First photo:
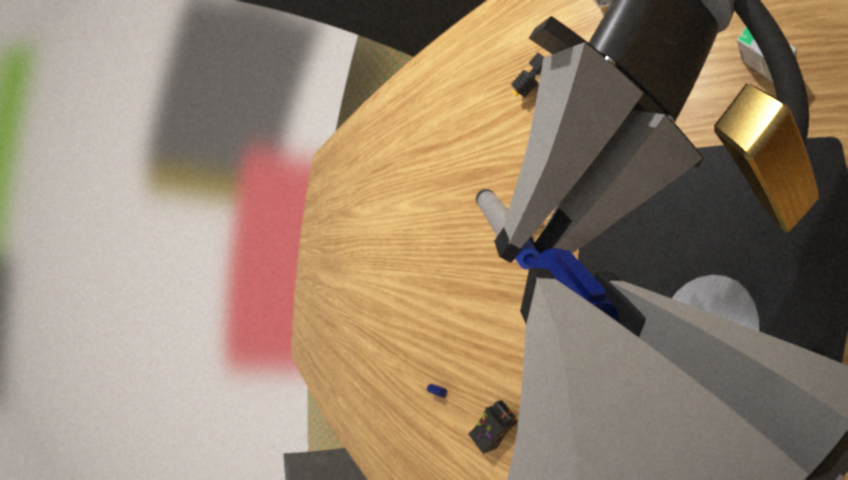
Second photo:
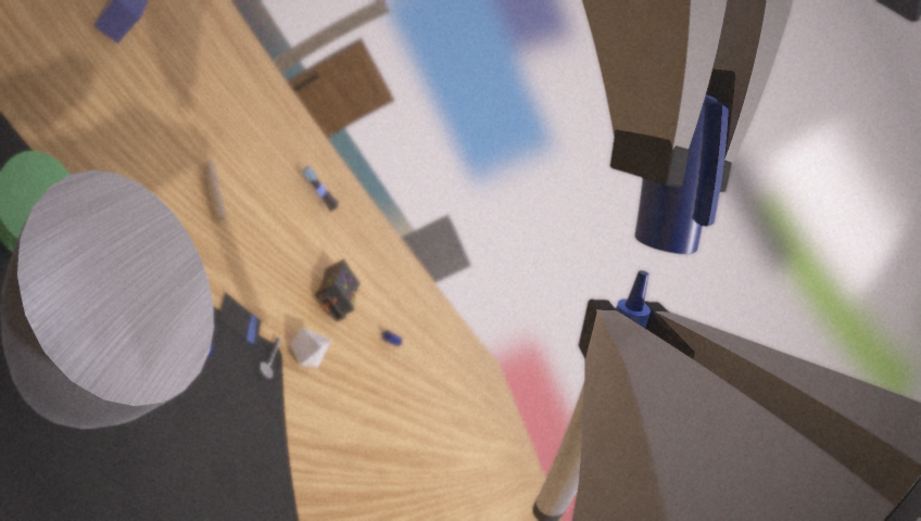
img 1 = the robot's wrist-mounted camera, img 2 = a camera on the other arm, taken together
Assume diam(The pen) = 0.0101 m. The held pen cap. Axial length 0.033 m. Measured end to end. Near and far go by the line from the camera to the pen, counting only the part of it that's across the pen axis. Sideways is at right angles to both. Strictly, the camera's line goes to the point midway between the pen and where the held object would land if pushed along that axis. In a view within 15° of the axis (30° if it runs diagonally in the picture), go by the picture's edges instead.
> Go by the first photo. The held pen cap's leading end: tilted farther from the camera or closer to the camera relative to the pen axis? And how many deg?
3 degrees closer
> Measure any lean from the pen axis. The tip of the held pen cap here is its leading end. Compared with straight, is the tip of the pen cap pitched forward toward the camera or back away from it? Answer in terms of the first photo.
The tip is pitched forward toward the camera.
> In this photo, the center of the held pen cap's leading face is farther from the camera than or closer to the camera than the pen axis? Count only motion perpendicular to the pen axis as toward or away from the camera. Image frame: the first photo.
closer
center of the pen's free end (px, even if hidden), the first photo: (536, 269)
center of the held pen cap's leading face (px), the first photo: (551, 268)
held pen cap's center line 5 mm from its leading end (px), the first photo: (556, 275)
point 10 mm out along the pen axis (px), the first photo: (544, 282)
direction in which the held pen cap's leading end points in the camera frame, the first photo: [0.00, -0.39, 0.92]
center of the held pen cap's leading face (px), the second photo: (665, 243)
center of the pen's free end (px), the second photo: (643, 272)
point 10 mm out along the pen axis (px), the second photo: (653, 233)
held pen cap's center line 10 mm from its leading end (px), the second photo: (673, 199)
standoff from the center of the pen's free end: 9.6 mm
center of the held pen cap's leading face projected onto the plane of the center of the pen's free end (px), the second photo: (655, 281)
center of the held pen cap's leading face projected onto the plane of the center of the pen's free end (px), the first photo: (542, 257)
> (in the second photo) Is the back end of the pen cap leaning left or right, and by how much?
Left, 3°
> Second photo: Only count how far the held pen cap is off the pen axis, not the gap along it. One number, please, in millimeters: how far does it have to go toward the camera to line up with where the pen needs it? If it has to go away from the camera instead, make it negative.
-3.9 mm
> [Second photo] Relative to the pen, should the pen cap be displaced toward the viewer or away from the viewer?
Away from the viewer
